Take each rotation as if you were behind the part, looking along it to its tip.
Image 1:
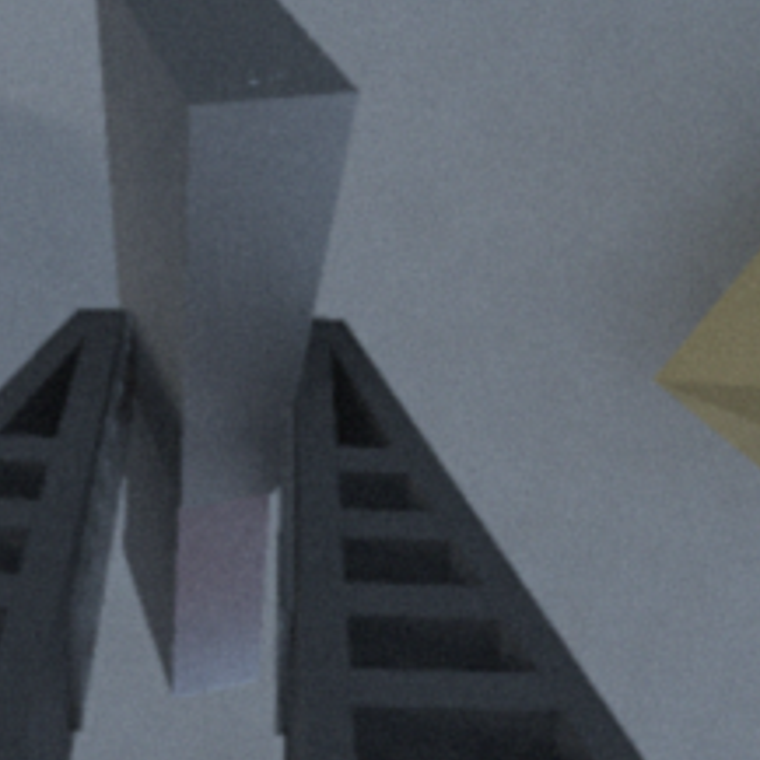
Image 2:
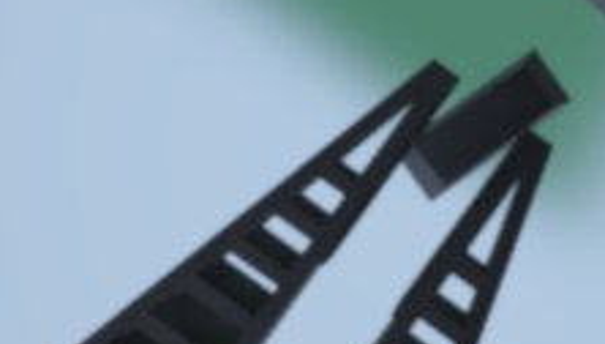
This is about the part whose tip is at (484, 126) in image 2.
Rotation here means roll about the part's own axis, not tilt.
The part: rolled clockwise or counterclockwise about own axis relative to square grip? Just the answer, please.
Counterclockwise
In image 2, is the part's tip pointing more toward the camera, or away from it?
Toward
